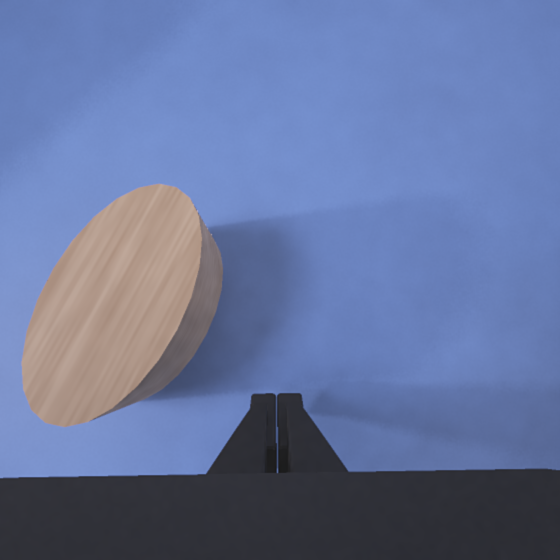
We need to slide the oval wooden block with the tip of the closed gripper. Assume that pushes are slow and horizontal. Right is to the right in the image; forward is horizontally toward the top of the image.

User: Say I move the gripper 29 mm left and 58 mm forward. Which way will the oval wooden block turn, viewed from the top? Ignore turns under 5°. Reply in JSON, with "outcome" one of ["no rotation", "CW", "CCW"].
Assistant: {"outcome": "CCW"}

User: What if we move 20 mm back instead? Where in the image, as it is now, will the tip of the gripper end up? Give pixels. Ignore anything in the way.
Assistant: (276, 473)
